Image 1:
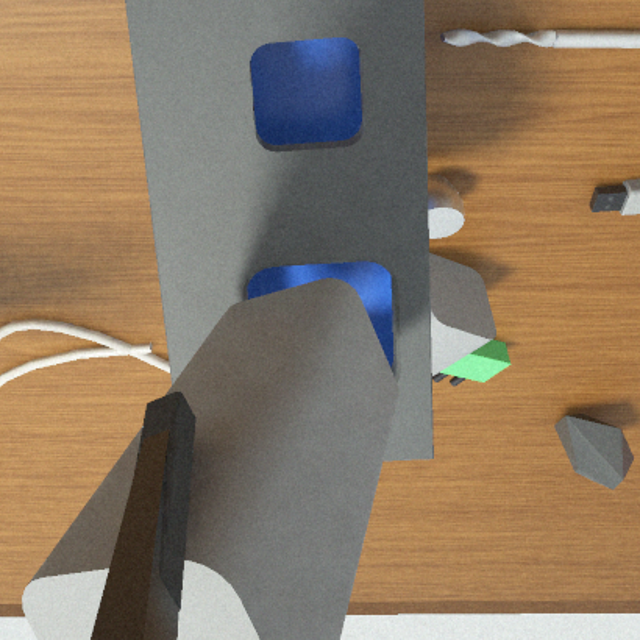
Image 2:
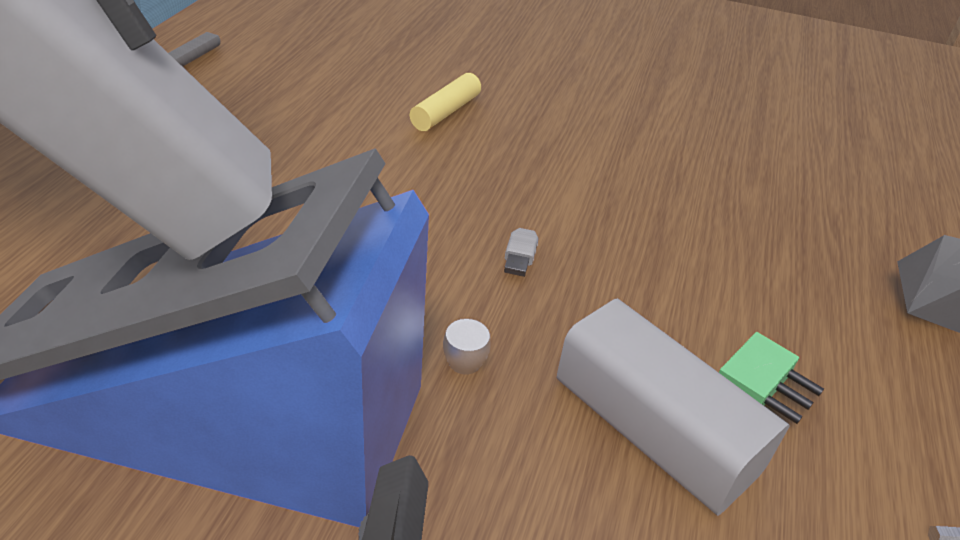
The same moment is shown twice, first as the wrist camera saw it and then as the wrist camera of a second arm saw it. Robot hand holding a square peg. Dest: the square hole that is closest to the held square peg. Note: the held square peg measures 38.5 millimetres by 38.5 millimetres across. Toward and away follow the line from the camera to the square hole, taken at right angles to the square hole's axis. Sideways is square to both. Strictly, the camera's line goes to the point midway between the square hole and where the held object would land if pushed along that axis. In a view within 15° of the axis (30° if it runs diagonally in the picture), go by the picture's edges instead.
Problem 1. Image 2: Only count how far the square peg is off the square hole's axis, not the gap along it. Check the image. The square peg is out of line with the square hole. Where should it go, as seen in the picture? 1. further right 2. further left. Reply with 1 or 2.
1
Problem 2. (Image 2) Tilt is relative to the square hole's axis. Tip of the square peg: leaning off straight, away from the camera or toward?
Away
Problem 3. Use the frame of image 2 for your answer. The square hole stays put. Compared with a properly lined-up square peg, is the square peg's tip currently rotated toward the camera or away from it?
The tip is rotated 12° away from the camera.
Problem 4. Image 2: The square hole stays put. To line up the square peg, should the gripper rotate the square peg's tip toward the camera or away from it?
Rotate the tip 12° toward the camera.
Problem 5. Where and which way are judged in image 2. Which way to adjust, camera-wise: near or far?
Far.
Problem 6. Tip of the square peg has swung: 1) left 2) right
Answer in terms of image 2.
2
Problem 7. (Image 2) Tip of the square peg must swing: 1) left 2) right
1
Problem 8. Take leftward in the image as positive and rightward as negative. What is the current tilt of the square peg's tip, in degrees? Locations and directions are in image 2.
-11°
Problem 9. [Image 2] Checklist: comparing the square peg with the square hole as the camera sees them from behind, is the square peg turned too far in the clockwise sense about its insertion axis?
No
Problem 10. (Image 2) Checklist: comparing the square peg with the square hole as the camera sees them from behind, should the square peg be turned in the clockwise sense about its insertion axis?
Yes
